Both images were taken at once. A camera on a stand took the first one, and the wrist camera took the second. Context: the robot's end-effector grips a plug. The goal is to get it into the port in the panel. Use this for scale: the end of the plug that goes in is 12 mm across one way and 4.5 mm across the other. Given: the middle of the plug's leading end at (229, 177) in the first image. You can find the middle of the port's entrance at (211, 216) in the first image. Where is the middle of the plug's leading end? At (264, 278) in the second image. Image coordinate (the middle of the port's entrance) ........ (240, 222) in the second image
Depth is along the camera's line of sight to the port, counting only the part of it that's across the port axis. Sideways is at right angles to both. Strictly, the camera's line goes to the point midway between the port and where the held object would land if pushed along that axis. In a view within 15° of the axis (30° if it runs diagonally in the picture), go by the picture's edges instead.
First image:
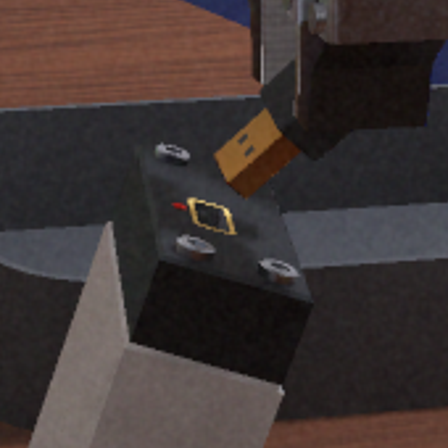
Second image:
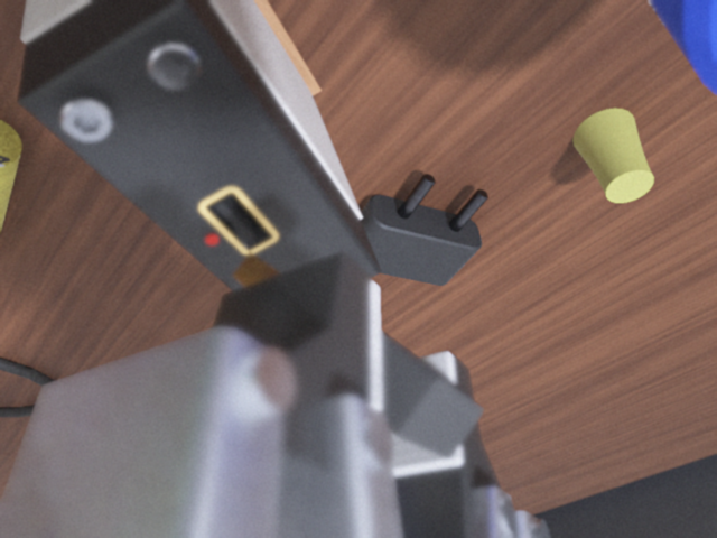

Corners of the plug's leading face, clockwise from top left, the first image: (212, 154), (232, 171), (246, 200), (226, 183)
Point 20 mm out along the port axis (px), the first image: (251, 105)
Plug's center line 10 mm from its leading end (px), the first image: (276, 135)
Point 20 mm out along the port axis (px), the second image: (262, 320)
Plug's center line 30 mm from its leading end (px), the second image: (397, 384)
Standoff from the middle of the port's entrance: 9 mm
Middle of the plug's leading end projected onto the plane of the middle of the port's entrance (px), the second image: (255, 240)
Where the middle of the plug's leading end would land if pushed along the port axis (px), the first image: (211, 225)

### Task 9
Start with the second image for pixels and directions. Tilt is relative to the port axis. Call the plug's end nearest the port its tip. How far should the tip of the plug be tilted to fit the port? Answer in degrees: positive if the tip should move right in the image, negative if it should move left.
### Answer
+26°

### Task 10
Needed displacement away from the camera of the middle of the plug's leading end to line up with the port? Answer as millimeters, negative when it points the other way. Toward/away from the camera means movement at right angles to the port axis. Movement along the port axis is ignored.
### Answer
-5

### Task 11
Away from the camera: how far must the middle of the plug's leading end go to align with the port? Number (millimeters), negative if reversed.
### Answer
-5

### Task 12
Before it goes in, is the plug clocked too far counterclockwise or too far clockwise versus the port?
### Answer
counterclockwise

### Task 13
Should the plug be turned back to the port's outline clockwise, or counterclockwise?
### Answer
clockwise

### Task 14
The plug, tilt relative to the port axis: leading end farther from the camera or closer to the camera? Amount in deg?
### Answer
Farther, 11 degrees

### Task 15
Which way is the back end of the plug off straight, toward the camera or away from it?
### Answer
Toward the camera, by 11°.
